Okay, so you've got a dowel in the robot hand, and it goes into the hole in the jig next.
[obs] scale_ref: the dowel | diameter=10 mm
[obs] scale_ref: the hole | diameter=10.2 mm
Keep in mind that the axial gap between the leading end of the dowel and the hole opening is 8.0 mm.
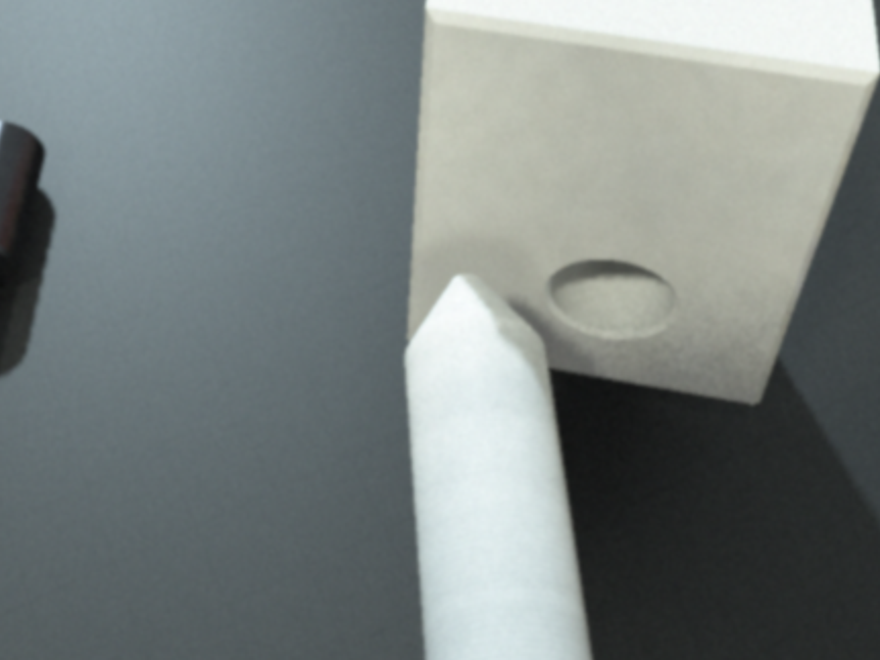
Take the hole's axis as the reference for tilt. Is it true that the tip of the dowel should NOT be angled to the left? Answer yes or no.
yes
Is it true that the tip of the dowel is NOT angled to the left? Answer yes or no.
no
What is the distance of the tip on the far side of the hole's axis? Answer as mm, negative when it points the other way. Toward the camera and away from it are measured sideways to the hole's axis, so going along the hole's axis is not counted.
-10.9
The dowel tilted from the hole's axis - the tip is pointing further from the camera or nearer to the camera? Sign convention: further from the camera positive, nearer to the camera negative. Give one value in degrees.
-1
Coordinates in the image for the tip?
(466, 282)
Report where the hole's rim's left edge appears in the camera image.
(549, 290)
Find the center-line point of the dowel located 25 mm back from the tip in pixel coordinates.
(505, 635)
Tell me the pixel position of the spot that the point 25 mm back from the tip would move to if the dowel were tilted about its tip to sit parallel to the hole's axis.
(411, 624)
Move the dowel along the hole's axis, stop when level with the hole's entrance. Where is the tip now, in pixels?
(480, 197)
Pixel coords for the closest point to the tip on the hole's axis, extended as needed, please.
(605, 386)
